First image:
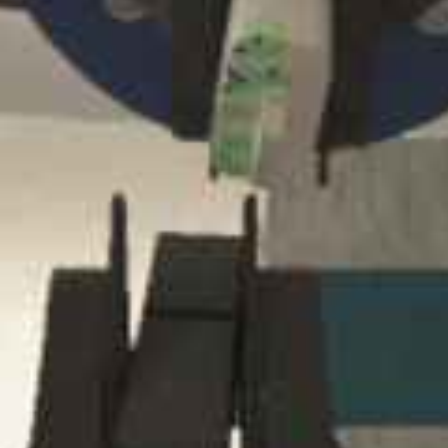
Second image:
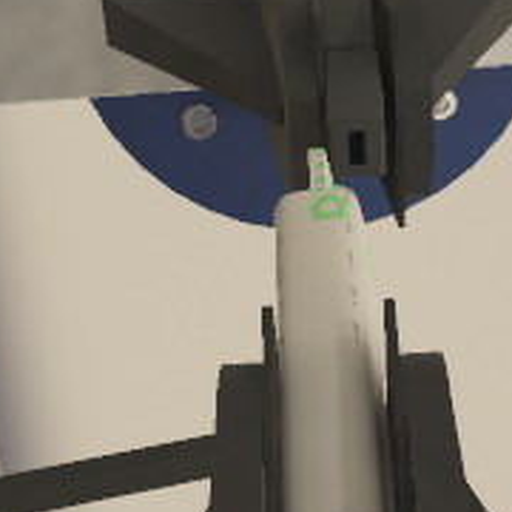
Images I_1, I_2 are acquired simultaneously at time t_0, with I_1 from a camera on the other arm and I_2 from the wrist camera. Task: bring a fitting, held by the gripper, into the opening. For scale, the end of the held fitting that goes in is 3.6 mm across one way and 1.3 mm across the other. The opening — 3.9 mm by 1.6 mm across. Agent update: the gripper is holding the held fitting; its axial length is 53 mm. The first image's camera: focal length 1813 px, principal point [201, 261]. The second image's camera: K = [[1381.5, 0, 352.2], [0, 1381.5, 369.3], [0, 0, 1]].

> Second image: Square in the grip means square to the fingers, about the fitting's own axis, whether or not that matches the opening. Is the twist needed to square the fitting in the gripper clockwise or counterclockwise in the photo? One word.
clockwise
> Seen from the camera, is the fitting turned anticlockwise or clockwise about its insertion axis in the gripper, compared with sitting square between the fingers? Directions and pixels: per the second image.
Anticlockwise
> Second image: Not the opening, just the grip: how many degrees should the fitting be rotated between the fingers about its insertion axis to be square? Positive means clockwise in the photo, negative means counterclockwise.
9°
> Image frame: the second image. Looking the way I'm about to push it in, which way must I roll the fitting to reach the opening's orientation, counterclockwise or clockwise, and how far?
Clockwise, 9°.
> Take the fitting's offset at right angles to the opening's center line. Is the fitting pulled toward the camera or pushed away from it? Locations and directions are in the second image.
pulled
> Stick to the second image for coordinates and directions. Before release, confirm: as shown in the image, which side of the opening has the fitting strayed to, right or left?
Left
